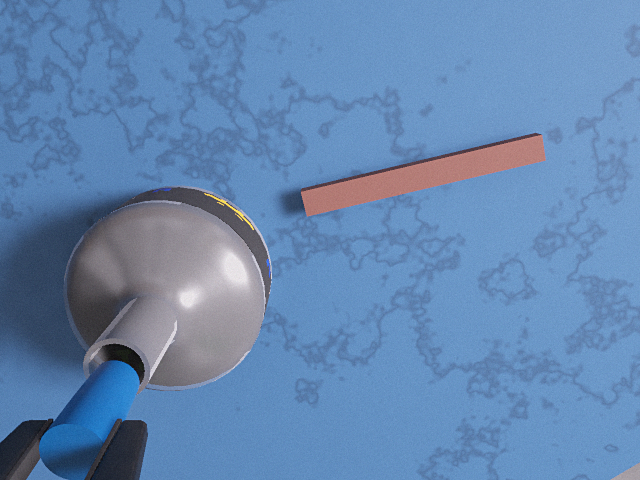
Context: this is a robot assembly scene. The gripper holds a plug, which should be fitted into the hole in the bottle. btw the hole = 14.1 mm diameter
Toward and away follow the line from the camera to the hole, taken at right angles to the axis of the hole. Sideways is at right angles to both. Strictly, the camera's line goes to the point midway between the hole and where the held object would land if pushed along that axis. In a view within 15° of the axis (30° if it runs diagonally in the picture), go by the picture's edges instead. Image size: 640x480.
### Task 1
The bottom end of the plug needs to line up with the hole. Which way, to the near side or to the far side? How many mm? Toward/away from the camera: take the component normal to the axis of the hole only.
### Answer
Near side, 2.2 mm
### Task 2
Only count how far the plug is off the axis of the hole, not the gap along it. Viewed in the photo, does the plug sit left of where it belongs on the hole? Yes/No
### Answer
No
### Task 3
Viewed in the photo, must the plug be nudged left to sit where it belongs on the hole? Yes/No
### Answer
Yes
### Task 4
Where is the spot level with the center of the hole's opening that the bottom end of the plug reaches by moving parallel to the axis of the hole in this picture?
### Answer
[117, 378]
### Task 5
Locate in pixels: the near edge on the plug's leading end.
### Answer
[127, 364]
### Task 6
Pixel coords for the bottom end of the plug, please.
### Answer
[115, 381]
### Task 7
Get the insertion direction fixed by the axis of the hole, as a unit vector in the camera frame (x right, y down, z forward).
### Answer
[0.00, -0.27, 0.96]
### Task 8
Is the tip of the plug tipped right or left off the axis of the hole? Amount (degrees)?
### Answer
Left, 2°
